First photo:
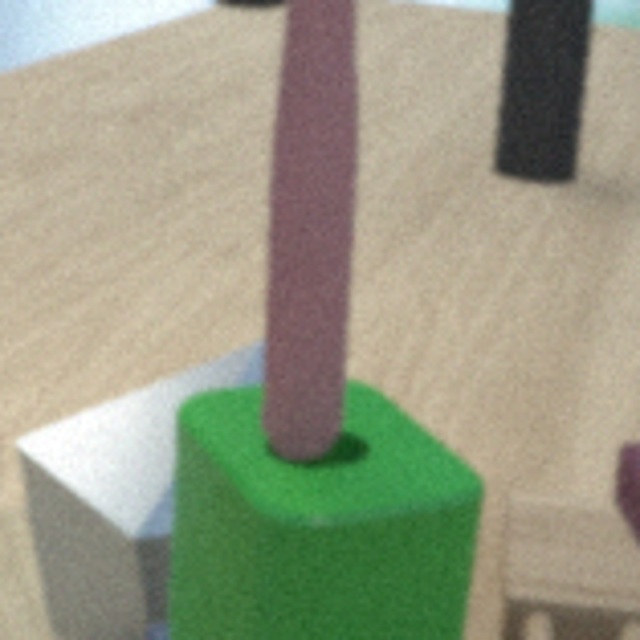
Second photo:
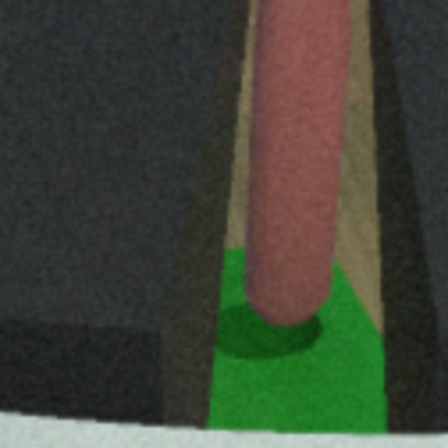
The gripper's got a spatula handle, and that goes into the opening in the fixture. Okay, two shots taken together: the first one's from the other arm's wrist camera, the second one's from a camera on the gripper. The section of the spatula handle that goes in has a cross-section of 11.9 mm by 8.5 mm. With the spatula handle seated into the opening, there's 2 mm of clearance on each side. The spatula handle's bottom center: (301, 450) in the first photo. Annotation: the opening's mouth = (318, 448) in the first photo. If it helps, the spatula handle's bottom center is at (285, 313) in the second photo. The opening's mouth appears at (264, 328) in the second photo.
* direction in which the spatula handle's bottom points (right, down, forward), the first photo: [-0.04, 0.93, 0.36]

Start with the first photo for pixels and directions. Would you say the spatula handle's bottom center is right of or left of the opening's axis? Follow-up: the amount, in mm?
left, 2.5 mm

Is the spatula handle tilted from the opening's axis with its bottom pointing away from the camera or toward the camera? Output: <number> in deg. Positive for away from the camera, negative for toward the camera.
1

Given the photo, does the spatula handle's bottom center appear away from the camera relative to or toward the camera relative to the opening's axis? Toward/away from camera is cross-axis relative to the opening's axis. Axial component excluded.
toward

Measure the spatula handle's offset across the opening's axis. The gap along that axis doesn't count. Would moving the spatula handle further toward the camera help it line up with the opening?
No
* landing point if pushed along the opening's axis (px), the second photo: (285, 317)
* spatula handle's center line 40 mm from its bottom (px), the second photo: (300, 63)
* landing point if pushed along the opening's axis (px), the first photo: (300, 455)
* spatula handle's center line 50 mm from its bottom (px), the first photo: (317, 106)
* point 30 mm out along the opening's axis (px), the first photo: (334, 251)
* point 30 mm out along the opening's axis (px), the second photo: (266, 148)

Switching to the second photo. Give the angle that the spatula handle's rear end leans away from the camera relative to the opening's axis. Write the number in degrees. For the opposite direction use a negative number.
1
